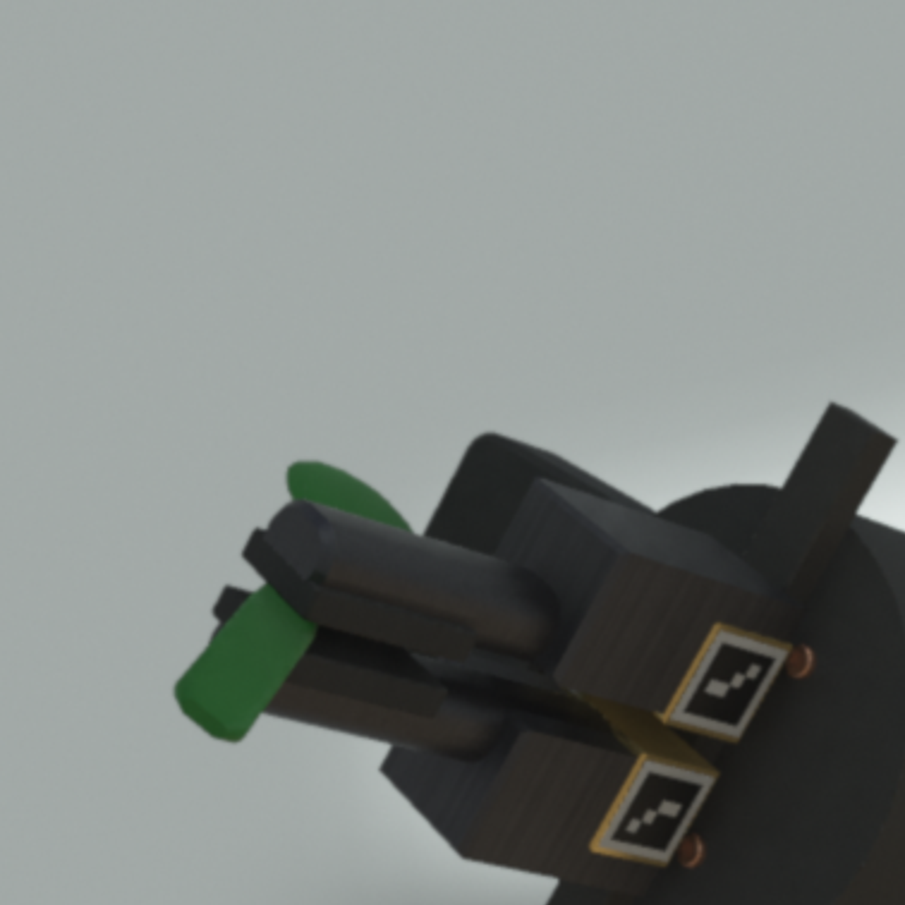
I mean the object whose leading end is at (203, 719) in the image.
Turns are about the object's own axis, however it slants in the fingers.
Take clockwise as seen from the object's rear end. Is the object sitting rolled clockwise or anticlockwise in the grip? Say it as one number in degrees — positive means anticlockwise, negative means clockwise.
11
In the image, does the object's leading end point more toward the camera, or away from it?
toward
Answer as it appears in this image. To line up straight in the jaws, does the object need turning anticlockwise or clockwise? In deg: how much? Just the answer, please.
anticlockwise, 11 deg
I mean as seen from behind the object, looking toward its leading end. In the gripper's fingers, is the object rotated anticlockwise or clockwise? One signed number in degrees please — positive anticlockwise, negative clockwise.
11
